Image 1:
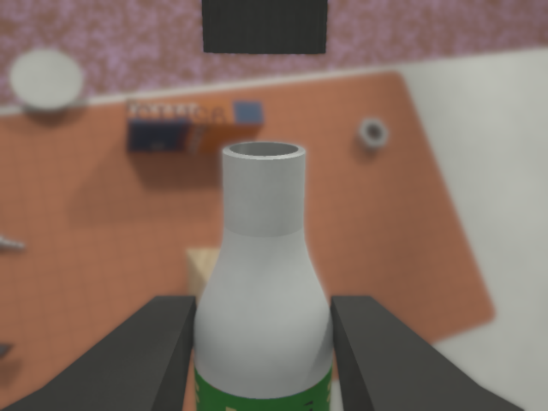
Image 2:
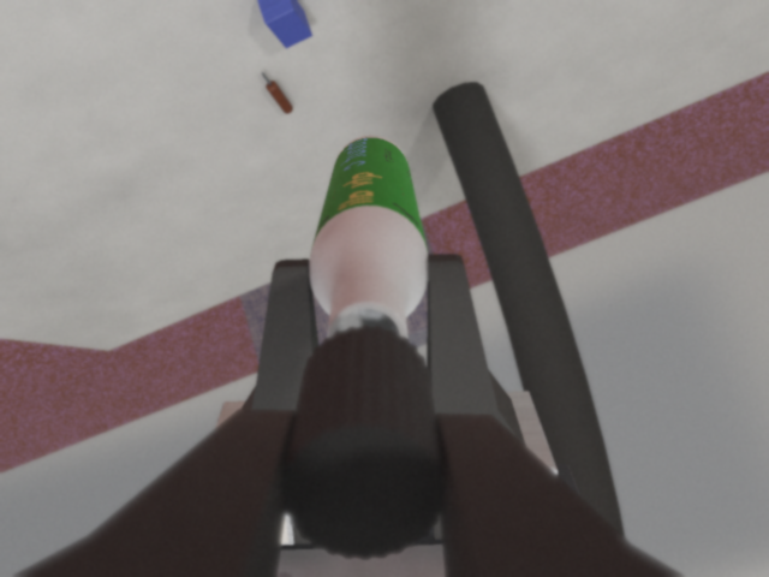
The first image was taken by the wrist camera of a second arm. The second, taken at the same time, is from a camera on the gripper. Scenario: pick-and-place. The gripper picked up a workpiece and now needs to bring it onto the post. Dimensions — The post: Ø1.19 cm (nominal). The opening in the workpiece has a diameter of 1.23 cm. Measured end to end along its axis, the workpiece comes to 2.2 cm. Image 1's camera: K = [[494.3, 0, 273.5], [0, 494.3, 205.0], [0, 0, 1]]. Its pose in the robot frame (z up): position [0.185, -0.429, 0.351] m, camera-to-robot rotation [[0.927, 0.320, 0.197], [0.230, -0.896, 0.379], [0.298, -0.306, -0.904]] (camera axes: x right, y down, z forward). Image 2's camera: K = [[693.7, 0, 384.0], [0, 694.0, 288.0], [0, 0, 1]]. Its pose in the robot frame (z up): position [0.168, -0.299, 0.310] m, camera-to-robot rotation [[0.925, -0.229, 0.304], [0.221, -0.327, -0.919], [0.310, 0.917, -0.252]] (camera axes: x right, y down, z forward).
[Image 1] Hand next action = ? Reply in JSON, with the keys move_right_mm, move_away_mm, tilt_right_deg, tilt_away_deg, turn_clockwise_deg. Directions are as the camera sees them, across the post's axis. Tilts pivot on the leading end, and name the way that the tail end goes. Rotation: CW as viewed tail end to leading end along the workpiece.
{"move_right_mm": 0.0, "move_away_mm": 0.0, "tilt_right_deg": 0, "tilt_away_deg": 0, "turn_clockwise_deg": 0}
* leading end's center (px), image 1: (264, 53)
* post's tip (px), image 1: (264, 148)
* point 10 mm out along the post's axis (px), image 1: (264, 75)
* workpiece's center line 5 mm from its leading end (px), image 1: (264, 13)
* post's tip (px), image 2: (367, 339)
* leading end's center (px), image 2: (366, 382)
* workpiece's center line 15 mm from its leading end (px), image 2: (364, 450)
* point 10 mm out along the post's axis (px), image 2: (366, 372)
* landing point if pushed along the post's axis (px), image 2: (367, 339)
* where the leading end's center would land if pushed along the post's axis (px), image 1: (264, 148)
